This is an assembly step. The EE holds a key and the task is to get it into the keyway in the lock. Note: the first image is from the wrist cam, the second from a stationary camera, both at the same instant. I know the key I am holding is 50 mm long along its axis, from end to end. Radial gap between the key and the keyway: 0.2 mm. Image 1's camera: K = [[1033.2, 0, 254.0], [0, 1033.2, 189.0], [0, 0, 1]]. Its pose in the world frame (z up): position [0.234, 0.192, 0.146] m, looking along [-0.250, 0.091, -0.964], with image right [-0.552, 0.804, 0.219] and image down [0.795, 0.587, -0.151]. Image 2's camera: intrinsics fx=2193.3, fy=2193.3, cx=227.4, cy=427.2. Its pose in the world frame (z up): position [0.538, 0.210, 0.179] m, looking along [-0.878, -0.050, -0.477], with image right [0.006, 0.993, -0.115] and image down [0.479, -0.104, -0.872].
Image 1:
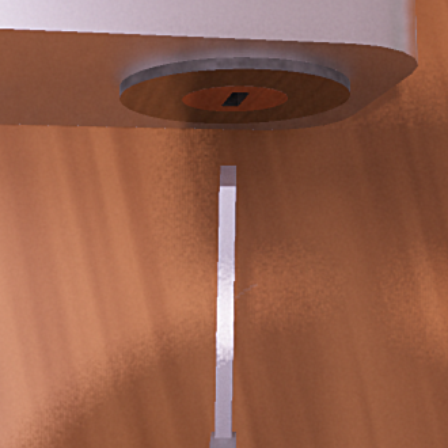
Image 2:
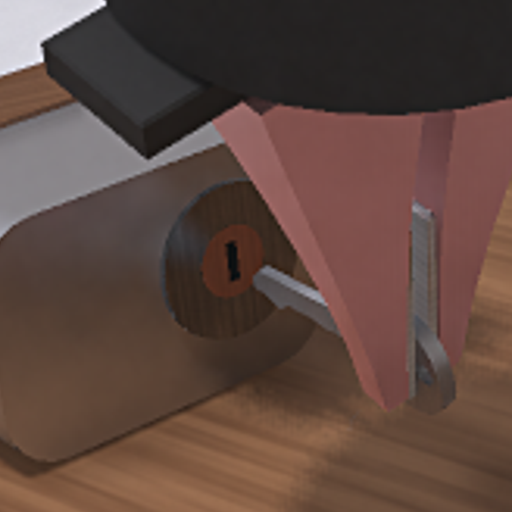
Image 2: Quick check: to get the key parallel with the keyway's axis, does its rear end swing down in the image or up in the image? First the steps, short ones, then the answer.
Leading end at (258, 280)
30 mm back along its center line: (366, 336)
If it were straight, that would be at (371, 333)
The difference has a component of 5.0 px down in the image
At about 6.34 px/mm, that's 5.0 / 6.34 = 0.8 mm
Its rear end leans asin(0.8 / 30) = 2° that way, so its leading end points up in the image
Answer: Up
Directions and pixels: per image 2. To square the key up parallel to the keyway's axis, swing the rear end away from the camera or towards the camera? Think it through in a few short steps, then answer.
If it were straight, the key would be seen about 41° from end-on
It's seen about 40° from end-on
Its rear end leans 41 - 40 = 1° towards the camera, so its leading end points away from the camera
Answer: Away
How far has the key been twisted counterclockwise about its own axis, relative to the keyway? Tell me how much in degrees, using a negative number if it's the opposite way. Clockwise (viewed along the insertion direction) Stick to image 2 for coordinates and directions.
12
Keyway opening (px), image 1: (235, 99)
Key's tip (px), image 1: (228, 166)
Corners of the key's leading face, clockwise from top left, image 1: (220, 165), (236, 165), (236, 168), (221, 168)
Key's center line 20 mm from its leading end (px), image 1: (225, 332)
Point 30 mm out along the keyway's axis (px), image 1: (240, 345)
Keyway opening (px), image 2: (232, 261)
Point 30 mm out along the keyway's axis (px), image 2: (342, 311)
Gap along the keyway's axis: 8.3 mm
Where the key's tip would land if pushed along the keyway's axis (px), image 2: (229, 266)
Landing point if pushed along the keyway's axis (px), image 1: (227, 100)
